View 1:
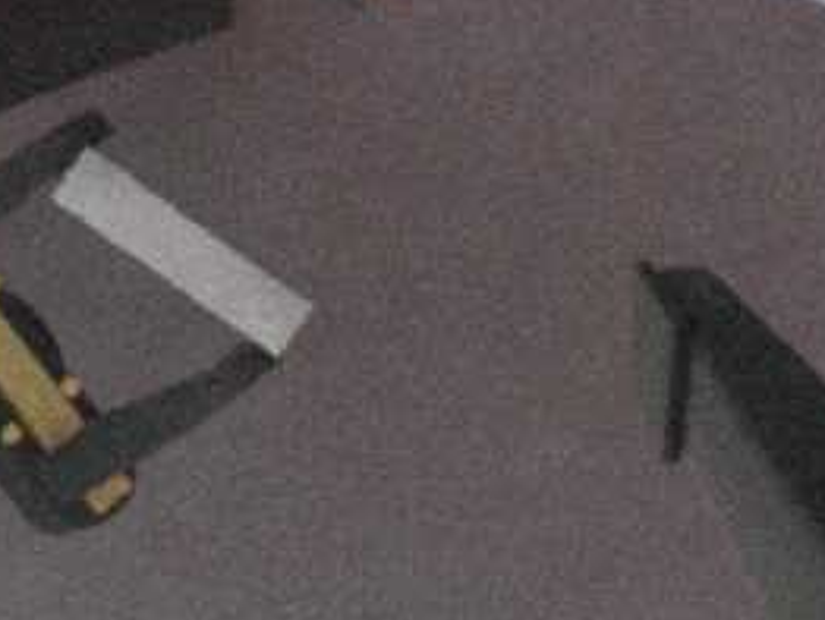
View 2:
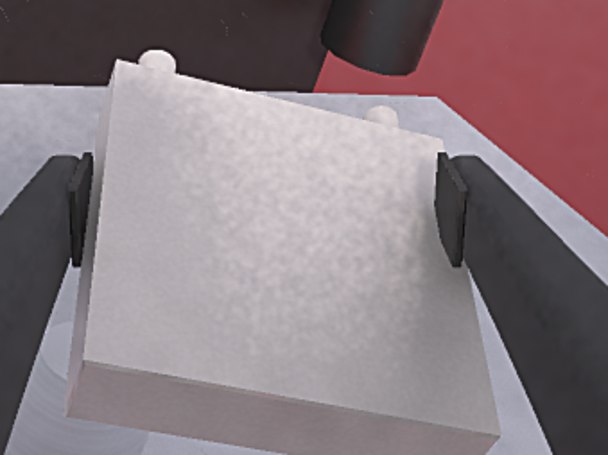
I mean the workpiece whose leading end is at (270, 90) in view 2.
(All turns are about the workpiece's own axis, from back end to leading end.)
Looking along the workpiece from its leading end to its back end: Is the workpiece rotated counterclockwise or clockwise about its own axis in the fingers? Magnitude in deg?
counterclockwise, 18°

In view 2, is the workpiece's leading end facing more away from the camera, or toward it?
away

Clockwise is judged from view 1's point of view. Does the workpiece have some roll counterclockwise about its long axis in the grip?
yes
